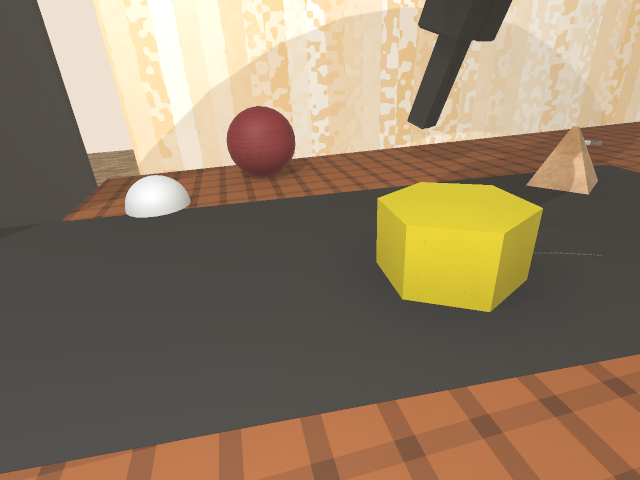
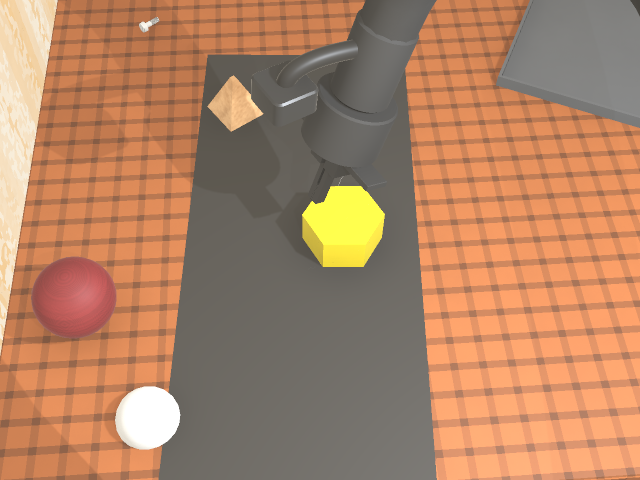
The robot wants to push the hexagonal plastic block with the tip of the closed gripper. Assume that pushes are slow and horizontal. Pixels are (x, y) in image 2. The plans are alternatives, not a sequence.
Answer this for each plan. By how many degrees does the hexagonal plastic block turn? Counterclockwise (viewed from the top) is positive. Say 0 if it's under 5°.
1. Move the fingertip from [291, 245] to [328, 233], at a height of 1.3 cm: 0
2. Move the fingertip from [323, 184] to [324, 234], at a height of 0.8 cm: 34
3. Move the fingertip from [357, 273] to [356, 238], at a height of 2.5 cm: 19
